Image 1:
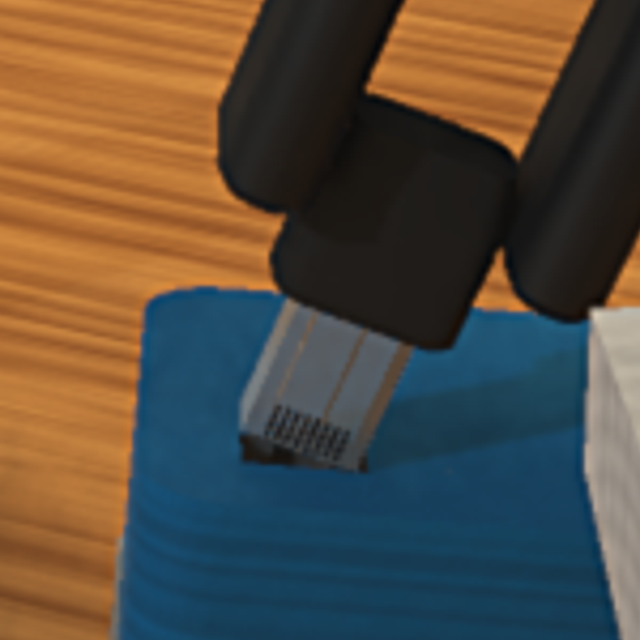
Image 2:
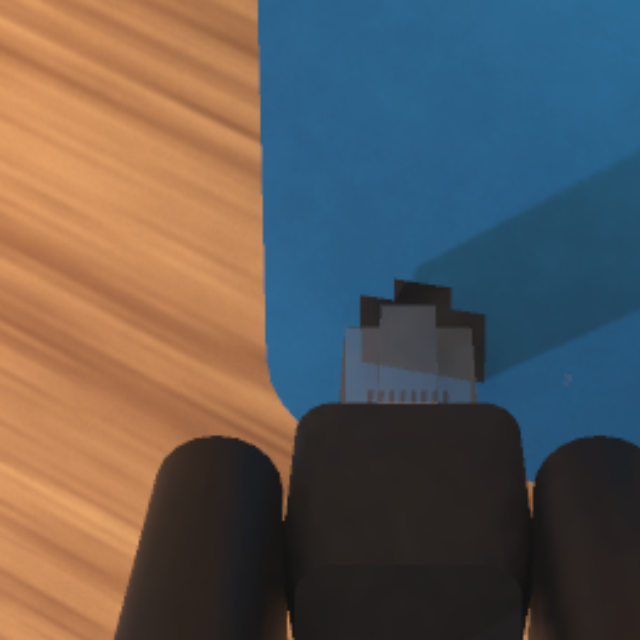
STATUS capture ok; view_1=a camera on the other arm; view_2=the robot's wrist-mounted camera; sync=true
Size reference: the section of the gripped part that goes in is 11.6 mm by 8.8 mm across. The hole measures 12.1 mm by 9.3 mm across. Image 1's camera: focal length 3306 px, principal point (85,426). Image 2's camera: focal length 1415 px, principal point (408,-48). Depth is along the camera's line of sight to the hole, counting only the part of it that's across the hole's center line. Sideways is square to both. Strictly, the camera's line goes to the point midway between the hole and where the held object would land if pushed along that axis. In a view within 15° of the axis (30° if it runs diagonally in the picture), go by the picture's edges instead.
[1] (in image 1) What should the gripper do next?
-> Swing the gripped part's rear end 17° left, pivoting on its leading end. Move the gripped part 0.7 mm right and 1.0 mm away from the camera. Then push it straight in.
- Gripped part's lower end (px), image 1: (297,438)
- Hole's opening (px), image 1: (303,452)
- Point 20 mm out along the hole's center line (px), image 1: (325,256)
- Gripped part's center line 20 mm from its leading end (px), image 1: (380,257)
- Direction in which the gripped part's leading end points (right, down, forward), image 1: [-0.36, 0.84, 0.41]
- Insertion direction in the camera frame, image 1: [-0.08, 0.91, 0.40]
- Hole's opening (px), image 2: (422,338)
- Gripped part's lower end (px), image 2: (408,356)
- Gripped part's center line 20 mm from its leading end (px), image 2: (408,501)
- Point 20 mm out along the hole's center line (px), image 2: (352,464)
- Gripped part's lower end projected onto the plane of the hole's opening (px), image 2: (413,346)
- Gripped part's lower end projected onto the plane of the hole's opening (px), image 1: (295,455)
